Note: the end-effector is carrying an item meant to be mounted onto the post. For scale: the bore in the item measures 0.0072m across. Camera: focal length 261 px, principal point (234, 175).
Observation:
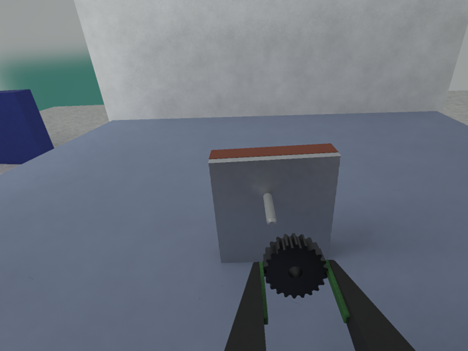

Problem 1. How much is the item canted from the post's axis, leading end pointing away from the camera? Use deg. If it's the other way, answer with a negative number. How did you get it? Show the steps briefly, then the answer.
Leading end at (292, 259)
10 mm back along its center line: (295, 270)
If it were straight, that would be at (295, 273)
The difference has a component of 2.5 px nearer to the camera
At about 1.38 px/mm, that's 2.5 / 1.38 = 1.8 mm
Its tail end leans asin(1.8 / 10) = 10° that way, so its leading end points further from the camera
So: +10
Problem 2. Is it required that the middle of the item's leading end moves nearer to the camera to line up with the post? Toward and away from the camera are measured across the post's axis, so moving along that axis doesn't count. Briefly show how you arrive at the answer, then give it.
Leading end at (292, 259), post at (271, 223)
Gap along the axis ≈ 37.8 mm
Pushed straight on, it lands at (283, 218)
Its miss has a component of 3.4 px nearer to the camera
Scale that way ≈ 1.17 px/mm
Offset = 3.4 / 1.17 = 2.9 mm
So: No
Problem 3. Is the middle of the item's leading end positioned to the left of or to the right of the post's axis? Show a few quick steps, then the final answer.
Leading end at (292, 259), post at (271, 223)
Gap along the axis ≈ 37.8 mm
Pushed straight on, it lands at (283, 218)
Its miss has a component of 11.9 px to the right
Scale that way ≈ 1.47 px/mm
Offset = 11.9 / 1.47 = 8.1 mm
So: Right
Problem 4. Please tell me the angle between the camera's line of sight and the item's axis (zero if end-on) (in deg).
35
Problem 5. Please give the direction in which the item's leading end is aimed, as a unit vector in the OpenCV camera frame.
[0.08, -0.29, 0.95]
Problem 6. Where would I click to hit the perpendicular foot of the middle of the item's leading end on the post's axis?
(278, 265)
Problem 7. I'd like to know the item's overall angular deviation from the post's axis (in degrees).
10
